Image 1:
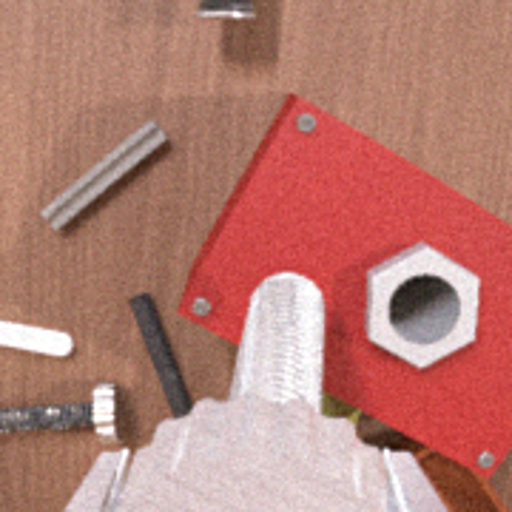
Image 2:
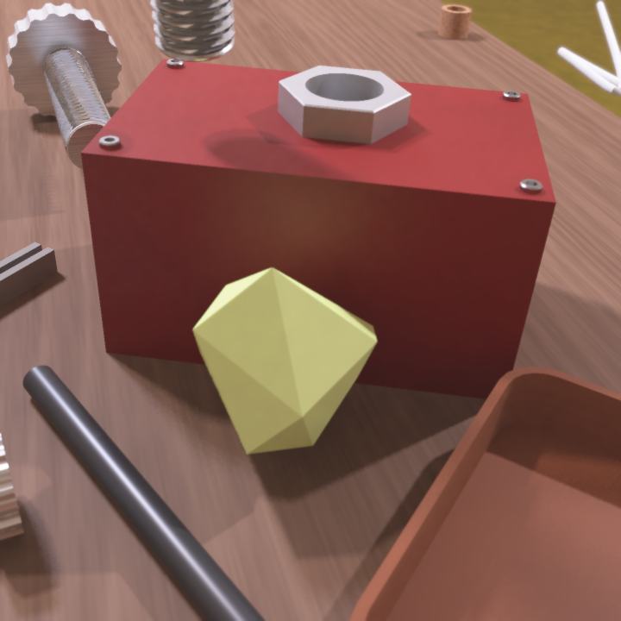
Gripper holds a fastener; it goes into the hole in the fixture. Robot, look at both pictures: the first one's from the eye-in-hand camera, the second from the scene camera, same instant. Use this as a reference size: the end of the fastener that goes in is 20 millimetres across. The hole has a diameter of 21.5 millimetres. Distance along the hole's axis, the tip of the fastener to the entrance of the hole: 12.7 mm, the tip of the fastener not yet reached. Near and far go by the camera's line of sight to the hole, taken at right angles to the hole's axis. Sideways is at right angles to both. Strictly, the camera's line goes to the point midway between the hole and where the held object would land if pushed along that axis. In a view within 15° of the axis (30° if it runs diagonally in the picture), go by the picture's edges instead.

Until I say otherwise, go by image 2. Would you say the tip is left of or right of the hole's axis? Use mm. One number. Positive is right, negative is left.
-39
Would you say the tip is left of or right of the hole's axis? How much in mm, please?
Left, 39 mm
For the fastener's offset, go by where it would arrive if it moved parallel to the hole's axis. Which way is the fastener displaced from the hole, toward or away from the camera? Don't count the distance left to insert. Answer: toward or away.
toward
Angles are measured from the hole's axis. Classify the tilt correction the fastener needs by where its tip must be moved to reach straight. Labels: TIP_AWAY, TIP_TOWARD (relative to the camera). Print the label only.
TIP_TOWARD
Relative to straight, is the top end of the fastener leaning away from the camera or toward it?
It leans 9 degrees toward the camera.
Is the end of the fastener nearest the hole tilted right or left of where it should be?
right
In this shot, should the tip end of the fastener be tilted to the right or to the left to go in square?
It should be tilted to the left.
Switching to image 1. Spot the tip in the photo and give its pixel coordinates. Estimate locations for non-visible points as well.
(287, 306)
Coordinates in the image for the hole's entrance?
(424, 309)
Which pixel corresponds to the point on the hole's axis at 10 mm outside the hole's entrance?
(431, 320)
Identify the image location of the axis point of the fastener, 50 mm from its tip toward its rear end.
(275, 403)
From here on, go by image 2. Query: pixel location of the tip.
(196, 44)
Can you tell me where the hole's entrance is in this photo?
(344, 86)
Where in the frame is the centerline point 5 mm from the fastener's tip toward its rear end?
(194, 25)
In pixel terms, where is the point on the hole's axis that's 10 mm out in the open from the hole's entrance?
(347, 49)
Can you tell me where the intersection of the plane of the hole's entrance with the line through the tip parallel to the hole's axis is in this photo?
(197, 93)
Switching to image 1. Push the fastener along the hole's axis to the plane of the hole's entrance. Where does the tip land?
(286, 293)
